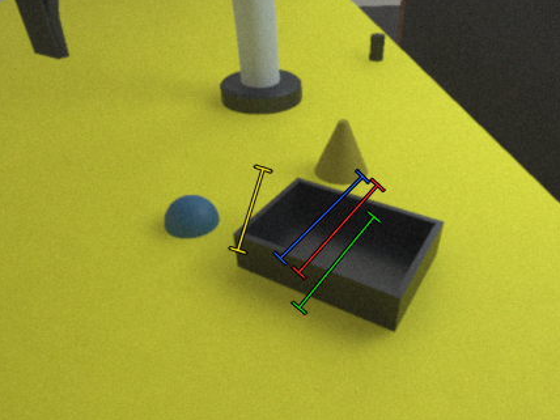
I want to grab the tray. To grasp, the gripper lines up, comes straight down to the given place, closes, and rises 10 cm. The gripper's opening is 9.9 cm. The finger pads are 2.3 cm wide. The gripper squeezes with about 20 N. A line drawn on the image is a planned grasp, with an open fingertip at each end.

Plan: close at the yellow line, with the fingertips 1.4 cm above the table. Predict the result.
A finger hits the tray on the way in.
